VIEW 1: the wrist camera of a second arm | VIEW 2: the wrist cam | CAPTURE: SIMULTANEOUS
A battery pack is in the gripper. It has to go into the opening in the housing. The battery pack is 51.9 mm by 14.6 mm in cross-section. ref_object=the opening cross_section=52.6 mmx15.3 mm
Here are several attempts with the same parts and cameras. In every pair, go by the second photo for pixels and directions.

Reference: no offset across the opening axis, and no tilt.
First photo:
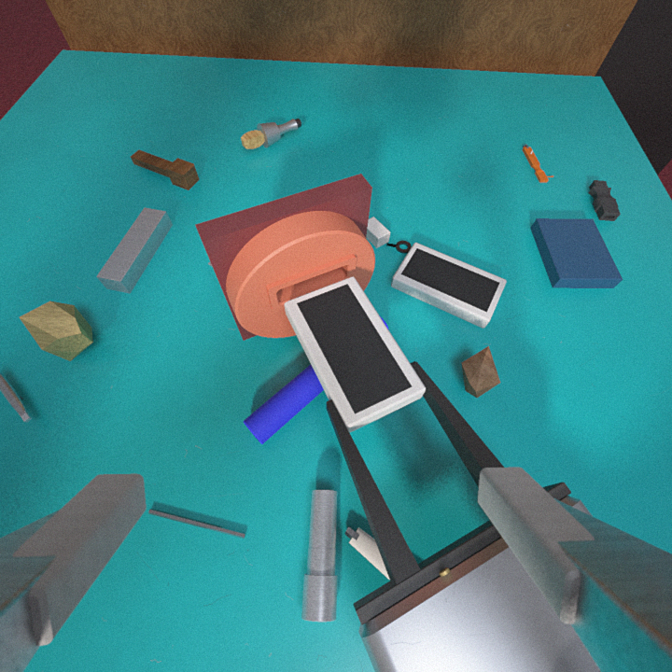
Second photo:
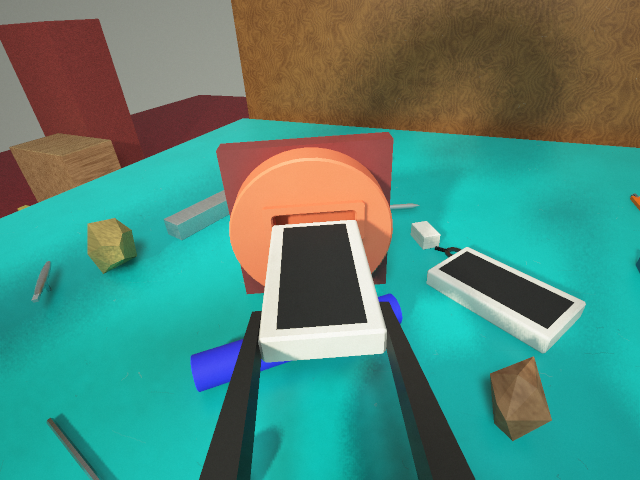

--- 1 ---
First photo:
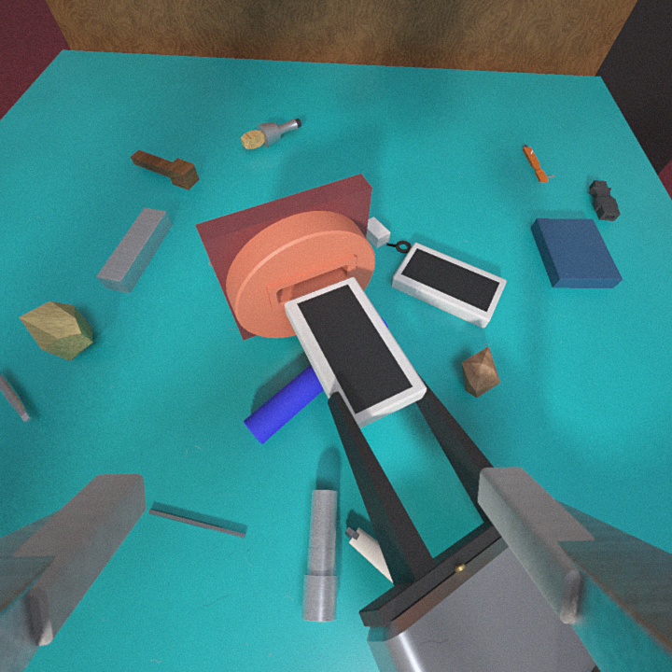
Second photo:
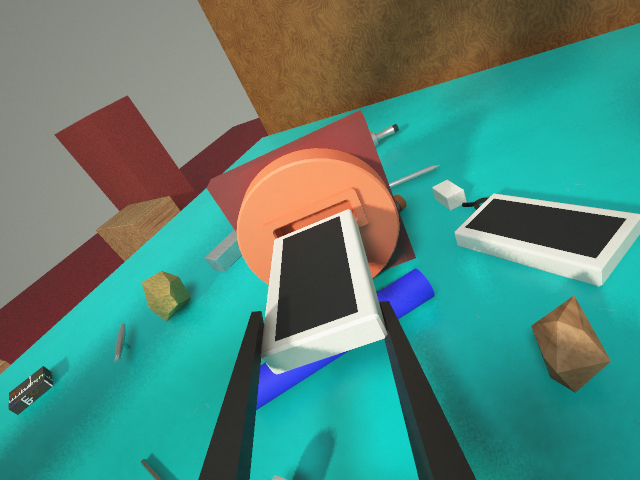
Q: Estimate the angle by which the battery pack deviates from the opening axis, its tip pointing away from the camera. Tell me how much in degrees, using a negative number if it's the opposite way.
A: +1
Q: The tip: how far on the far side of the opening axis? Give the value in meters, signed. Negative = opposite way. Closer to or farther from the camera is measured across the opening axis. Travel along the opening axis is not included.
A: -0.0002
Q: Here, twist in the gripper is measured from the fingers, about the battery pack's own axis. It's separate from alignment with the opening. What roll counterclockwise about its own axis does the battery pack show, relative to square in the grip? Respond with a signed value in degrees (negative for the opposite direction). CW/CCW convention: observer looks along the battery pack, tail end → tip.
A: +21
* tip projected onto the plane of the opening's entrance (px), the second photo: (315, 225)
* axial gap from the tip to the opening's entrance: 0.0093 m

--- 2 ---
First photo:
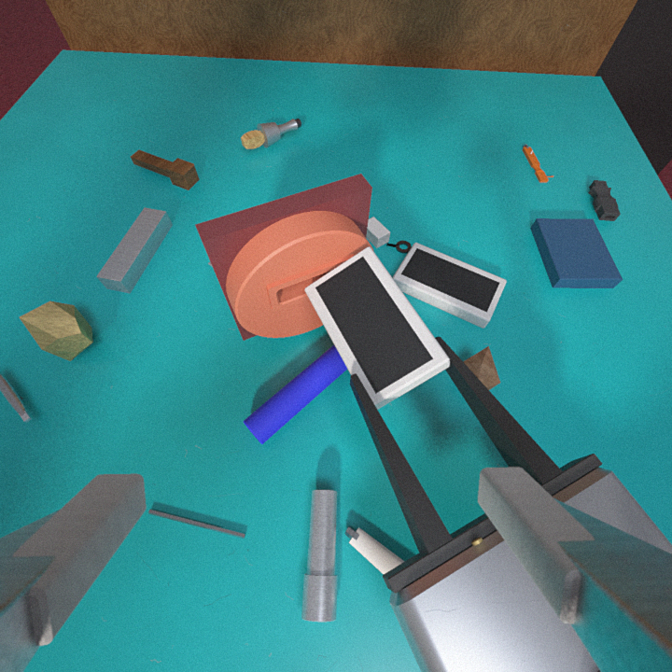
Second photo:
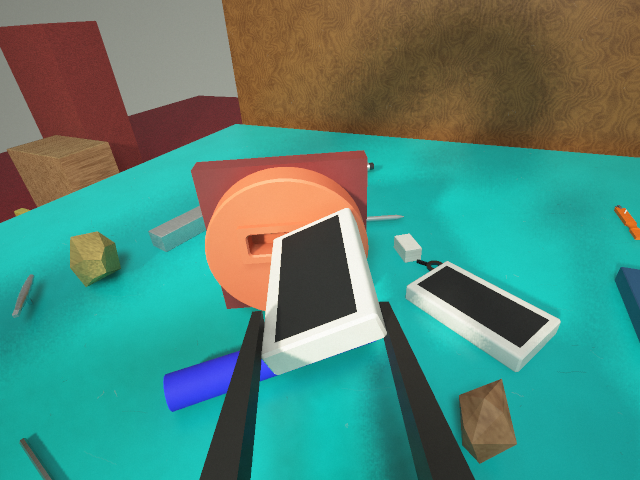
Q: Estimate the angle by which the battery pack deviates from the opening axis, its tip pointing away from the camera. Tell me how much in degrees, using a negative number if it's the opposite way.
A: 0
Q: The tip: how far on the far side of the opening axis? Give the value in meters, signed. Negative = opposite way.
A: -0.0110
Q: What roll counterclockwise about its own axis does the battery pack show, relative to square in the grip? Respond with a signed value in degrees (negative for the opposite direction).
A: +22
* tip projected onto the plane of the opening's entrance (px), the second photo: (314, 228)
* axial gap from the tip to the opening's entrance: 0.0040 m
